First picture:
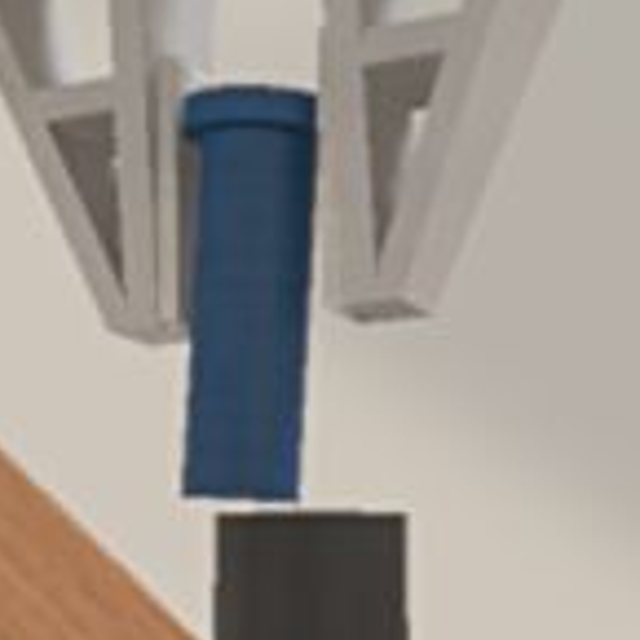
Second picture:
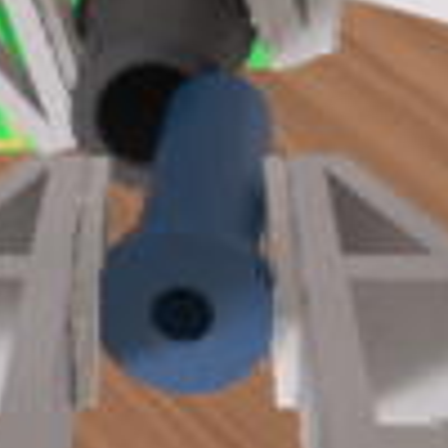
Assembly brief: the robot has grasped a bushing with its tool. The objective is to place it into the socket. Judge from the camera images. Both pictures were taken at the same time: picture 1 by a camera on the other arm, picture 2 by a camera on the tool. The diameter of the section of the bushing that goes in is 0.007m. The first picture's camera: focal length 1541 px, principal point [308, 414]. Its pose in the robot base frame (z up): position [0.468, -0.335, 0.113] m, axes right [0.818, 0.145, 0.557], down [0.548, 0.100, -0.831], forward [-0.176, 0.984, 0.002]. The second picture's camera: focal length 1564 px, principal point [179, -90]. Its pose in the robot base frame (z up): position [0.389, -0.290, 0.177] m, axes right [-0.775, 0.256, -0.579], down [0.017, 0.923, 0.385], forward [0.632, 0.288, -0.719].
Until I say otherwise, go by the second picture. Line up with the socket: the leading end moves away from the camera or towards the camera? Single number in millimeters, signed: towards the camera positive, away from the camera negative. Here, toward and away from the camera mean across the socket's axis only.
0

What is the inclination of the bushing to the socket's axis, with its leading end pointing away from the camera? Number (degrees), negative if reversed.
0

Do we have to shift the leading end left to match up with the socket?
Yes

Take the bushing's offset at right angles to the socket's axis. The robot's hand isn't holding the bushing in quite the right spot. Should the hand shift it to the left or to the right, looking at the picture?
It should shift it to the left.

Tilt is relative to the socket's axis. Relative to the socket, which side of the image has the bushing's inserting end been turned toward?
Right

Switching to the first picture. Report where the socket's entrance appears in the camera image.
[311, 514]

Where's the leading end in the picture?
[240, 501]

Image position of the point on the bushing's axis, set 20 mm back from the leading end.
[260, 162]

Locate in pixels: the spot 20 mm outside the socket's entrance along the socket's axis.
[311, 170]

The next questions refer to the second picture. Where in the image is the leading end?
[220, 121]

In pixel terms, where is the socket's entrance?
[153, 116]

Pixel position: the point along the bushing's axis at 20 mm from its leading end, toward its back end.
[188, 281]

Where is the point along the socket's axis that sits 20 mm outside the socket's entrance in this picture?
[130, 277]

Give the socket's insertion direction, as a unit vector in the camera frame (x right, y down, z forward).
[0.04, -0.31, 0.95]

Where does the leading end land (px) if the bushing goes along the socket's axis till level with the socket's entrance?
[220, 116]

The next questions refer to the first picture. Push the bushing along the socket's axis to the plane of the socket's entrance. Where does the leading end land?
[239, 515]
